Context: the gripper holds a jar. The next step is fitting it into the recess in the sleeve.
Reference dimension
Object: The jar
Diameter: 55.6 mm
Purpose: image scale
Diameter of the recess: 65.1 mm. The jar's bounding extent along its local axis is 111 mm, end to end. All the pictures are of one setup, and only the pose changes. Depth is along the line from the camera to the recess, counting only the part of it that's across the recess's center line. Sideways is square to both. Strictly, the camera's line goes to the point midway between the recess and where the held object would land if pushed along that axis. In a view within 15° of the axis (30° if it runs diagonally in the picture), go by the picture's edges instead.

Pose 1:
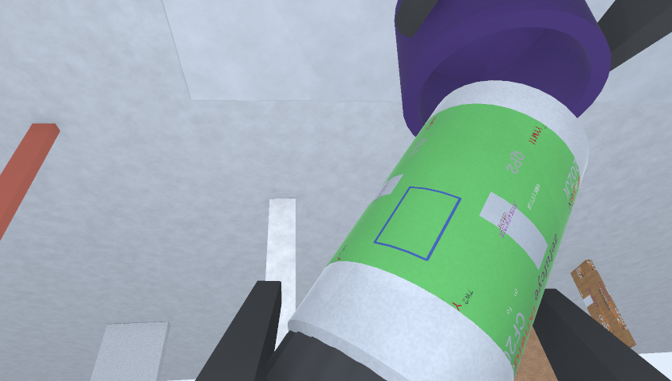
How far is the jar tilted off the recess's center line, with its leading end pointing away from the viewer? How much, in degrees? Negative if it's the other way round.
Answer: 18
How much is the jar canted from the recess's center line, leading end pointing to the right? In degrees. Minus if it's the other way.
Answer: 26
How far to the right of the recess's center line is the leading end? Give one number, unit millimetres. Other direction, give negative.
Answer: -2.7
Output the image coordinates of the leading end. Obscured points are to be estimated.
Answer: (503, 142)
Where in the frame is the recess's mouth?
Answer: (499, 98)

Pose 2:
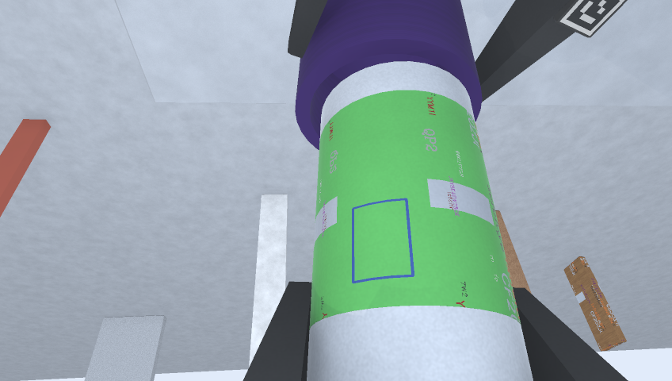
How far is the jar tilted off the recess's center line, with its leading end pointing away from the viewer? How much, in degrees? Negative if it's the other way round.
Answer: 1
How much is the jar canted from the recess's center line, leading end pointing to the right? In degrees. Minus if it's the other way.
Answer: 0
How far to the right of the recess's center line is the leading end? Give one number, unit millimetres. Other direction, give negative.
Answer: 3.1
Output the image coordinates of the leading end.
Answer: (394, 116)
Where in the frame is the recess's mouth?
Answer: (386, 116)

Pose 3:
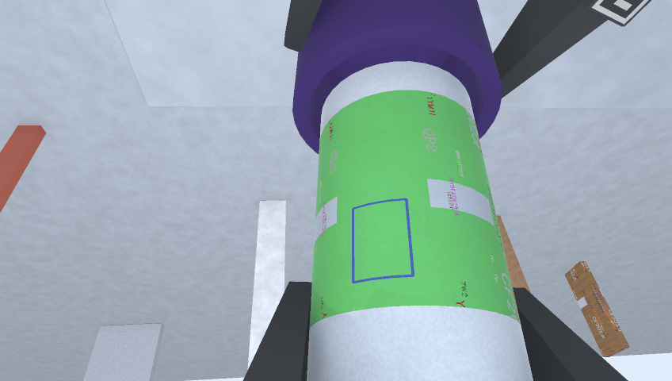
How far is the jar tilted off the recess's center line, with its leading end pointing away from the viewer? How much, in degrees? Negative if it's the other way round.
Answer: 0
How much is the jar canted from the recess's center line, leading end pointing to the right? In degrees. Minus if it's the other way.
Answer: 0
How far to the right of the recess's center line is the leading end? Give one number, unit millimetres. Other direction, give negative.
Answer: 0.0
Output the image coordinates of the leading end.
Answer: (394, 116)
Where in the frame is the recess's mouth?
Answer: (394, 116)

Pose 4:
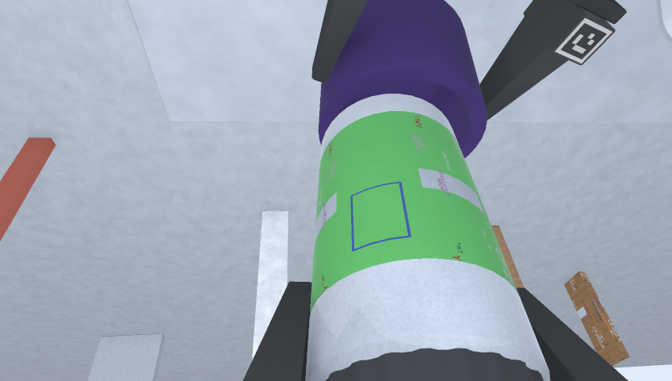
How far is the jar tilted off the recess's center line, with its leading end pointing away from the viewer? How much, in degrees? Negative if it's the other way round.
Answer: 15
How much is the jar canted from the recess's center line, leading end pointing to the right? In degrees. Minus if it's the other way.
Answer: -3
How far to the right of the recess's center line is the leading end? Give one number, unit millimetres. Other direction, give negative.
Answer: -6.7
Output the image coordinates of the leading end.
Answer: (386, 151)
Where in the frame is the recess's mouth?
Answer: (400, 134)

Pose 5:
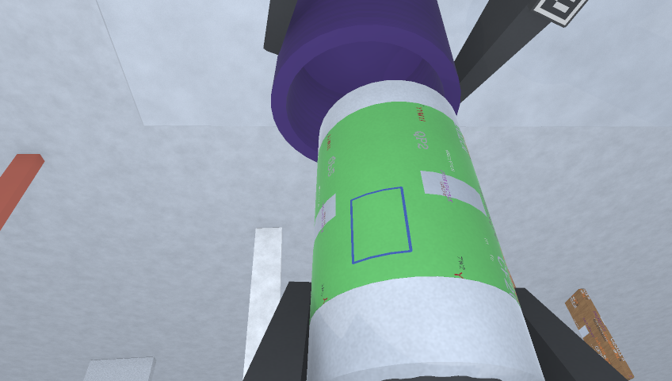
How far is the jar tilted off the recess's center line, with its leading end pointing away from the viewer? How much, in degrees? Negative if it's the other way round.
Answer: 6
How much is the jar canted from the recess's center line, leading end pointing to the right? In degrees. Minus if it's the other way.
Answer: -1
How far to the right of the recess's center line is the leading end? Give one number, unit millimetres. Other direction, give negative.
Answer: 8.5
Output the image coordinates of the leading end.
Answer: (387, 137)
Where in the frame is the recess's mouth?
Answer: (364, 111)

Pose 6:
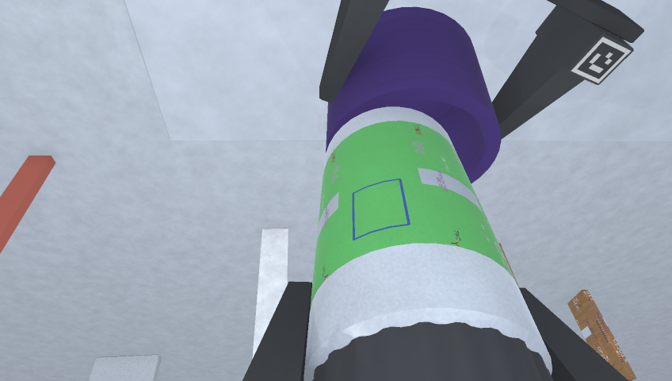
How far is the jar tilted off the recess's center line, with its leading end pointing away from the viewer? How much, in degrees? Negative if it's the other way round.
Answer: 19
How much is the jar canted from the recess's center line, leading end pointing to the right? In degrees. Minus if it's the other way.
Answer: -3
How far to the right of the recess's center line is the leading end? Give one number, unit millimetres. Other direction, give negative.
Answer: -10.2
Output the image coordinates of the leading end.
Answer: (388, 165)
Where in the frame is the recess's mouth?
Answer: (410, 155)

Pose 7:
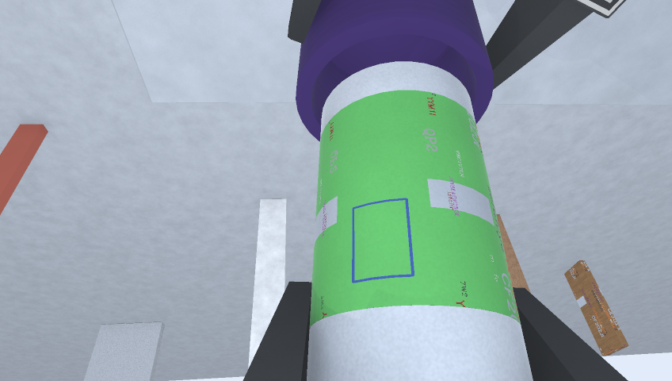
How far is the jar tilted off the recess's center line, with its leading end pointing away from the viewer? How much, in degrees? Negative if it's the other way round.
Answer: 0
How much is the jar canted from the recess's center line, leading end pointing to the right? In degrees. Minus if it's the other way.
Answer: 0
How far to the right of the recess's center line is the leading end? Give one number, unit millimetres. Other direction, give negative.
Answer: 0.6
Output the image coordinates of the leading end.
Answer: (394, 116)
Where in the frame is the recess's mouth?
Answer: (392, 104)

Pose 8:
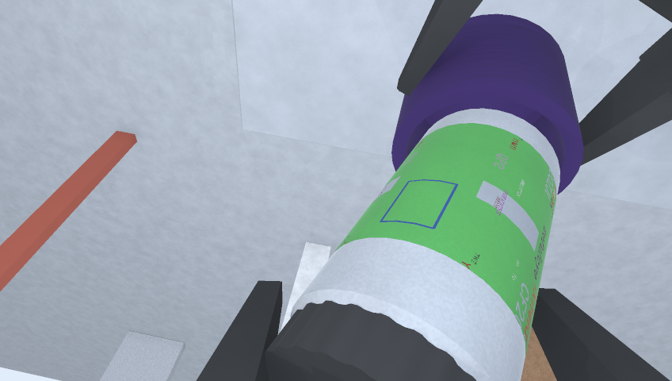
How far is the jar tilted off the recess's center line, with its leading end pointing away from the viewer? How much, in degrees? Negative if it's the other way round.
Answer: 14
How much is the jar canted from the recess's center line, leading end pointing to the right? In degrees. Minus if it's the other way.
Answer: 12
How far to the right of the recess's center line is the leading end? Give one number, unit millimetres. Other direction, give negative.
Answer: 1.4
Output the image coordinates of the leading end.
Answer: (482, 170)
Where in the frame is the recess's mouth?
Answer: (479, 161)
